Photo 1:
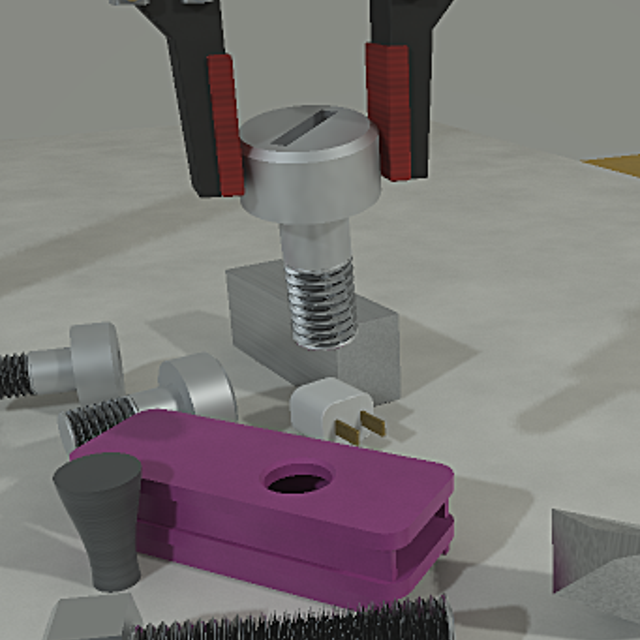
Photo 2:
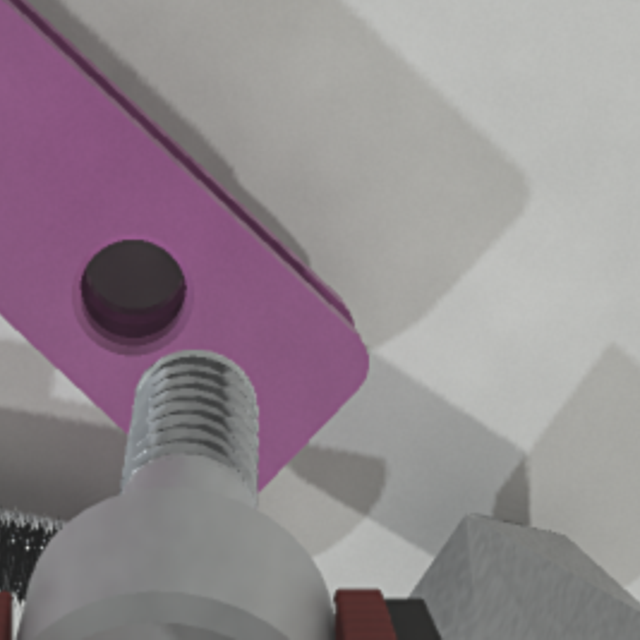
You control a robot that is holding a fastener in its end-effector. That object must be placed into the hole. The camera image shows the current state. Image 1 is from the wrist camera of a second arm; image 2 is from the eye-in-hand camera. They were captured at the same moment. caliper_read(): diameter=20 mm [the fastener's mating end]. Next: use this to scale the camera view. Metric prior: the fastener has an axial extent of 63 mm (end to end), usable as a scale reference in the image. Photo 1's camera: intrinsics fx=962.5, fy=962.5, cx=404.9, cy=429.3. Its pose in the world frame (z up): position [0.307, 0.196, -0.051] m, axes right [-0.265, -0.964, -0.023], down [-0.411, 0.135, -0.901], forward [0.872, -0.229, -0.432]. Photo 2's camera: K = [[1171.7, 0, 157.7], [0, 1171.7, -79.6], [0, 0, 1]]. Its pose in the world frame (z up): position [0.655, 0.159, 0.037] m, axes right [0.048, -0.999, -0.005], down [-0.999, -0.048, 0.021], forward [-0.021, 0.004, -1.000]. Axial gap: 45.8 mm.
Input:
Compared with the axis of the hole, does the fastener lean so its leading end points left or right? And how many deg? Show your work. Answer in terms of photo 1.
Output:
Leading end at (325, 334)
50 mm back along its center line: (309, 174)
If it were straight, that would be at (314, 163)
The difference has a component of 6.7 px left
At about 3.71 px/mm, that's 6.7 / 3.71 = 1.8 mm
Its tail end leans asin(1.8 / 50) = 2° that way, so its leading end points right
So: 2° right
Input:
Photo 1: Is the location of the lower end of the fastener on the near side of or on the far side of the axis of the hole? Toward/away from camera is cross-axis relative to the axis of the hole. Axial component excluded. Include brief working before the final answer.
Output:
Photo 1: leading end at (325, 334), hole at (297, 474)
Photo 2: leading end at (196, 401), hole at (132, 295)
Let g be the gap along the axis, d the offset away from photo 1's camera, and s the offset to the right in photo 1
s ≈ 11.5 mm
In photo 1 it looks 40.8 mm out along the axis: 0.88 g + 0.47 d - 0.01 s = 40.8
In photo 2 it looks 15.4 mm out along the axis: 0.33 g - 0.94 d + 0.11 s = 15.4
Solving: g = 45.9 mm, d = 1.1 mm
So: far side
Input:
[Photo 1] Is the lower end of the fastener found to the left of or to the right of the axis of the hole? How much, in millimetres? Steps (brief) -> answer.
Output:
Leading end at (325, 334), hole at (297, 474)
Gap along the axis ≈ 45.8 mm
Pushed straight in, it lands at (333, 470)
Its miss has a component of 36.3 px right
Scale that way ≈ 3.17 px/mm
Offset = 36.3 / 3.17 = 11.5 mm
So: 11.5 mm right
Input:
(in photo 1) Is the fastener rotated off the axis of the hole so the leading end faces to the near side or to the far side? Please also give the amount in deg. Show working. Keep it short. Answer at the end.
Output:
If it were straight, the fastener would be seen about 70° from end-on
It's seen about 59° from end-on
Its tail end leans 70 - 59 = 11° to the near side, so its leading end points to the far side
So: 11° to the far side
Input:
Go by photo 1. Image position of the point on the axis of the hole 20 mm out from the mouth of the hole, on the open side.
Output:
(292, 417)
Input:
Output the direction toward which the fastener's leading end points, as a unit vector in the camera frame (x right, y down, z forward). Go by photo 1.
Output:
[0.03, 0.79, 0.61]
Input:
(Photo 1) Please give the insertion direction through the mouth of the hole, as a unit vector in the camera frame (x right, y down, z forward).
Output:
[0.02, 0.90, 0.43]
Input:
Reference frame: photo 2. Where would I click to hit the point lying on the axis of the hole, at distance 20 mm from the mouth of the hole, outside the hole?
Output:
(129, 332)
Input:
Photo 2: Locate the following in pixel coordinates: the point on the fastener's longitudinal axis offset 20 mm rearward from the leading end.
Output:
(189, 486)
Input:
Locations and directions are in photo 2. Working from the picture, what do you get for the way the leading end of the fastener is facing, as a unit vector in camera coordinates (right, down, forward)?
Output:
[0.08, -0.21, 0.97]
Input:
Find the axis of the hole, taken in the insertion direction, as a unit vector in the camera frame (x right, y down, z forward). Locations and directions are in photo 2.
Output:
[0.01, -0.02, 1.00]
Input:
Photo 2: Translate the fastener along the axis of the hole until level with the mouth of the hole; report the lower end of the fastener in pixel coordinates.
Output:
(190, 302)
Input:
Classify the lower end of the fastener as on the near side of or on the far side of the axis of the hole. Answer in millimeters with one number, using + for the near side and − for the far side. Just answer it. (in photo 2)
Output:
-1.3
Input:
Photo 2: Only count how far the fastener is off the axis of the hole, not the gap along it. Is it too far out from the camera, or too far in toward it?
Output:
Too far out from the camera, 1.3 mm.
